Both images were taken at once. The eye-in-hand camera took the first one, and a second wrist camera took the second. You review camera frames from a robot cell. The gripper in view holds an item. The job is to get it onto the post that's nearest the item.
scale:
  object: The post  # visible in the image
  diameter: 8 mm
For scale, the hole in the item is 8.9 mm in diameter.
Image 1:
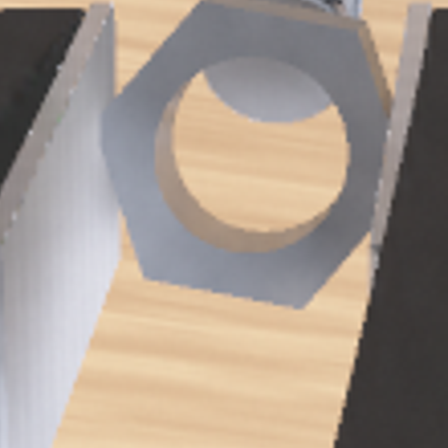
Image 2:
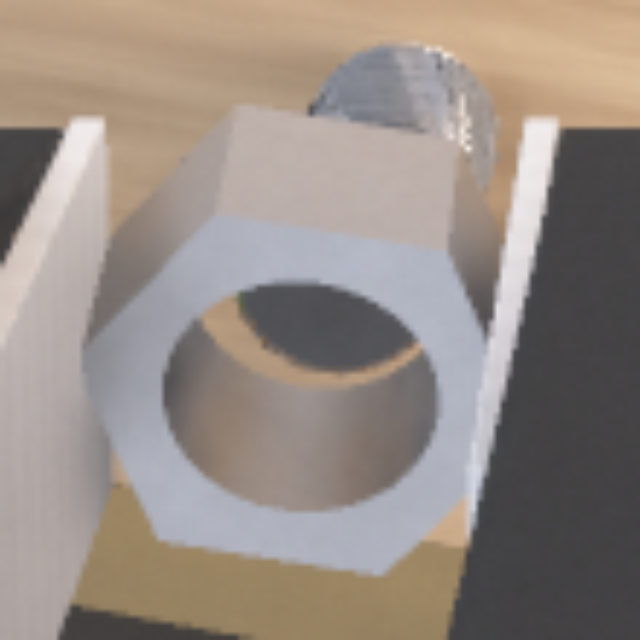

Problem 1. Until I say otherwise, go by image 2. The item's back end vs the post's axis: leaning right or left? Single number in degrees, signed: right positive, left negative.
1
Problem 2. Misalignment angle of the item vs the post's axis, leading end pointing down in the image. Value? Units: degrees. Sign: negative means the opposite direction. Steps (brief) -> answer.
Leading end at [320, 277]
10 mm back along its center line: [291, 459]
If it were straight, that would be at [285, 345]
The difference has a component of 118.8 px down in the image
At about 31.74 px/mm, that's 118.8 / 31.74 = 3.7 mm
Its back end leans asin(3.7 / 10) = 22° that way, so its leading end points up in the image
=> -22
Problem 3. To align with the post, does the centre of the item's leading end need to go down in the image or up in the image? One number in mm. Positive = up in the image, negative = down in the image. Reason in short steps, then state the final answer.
Leading end at [320, 277], post at [339, 266]
Gap along the axis ≈ 6.3 mm
Pushed straight on, it lands at [339, 238]
Its miss has a component of 27.6 px up in the image
Scale that way ≈ 28.48 px/mm
Offset = 27.6 / 28.48 = 1.0 mm
=> -1.0
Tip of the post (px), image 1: [275, 57]
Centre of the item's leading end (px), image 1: [265, 137]
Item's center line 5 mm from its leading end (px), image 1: [254, 149]
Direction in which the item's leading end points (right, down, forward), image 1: [0.00, 0.08, 1.00]
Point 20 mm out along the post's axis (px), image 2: [270, 405]
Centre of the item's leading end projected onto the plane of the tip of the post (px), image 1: [276, 75]
